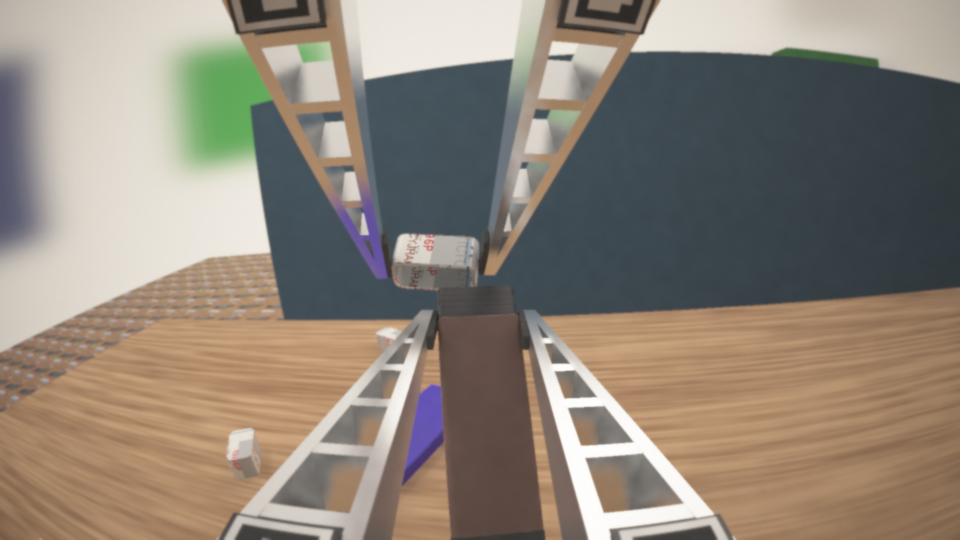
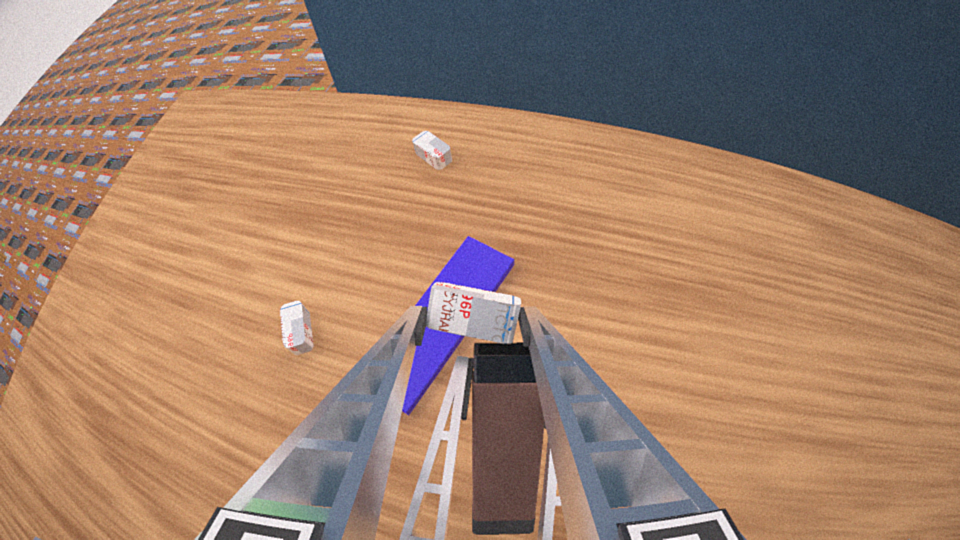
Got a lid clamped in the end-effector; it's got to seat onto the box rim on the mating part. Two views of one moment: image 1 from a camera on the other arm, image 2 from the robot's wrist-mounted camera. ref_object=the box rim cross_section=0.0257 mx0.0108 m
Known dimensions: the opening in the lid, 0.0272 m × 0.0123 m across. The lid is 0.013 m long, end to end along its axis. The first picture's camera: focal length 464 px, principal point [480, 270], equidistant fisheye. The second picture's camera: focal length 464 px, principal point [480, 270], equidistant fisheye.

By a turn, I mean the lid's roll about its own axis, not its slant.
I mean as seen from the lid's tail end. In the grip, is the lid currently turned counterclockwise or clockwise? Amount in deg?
5° clockwise

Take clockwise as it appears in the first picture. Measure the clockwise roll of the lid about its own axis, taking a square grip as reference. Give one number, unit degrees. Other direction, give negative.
-5

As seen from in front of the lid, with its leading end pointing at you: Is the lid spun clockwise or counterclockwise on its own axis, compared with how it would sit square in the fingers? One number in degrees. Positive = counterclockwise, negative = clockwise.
5

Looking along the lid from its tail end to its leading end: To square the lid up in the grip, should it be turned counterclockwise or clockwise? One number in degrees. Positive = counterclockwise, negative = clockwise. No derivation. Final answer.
5

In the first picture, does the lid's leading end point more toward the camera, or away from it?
toward
